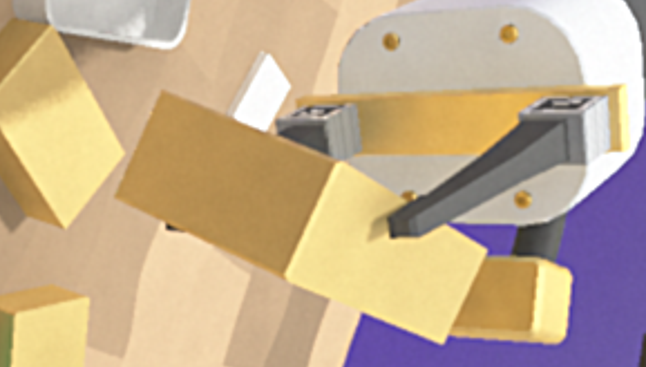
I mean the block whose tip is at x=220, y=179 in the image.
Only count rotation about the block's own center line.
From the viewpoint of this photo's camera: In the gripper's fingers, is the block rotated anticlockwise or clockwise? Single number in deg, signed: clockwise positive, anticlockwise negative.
19.0
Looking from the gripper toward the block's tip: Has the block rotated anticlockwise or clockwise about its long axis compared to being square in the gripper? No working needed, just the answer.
Anticlockwise
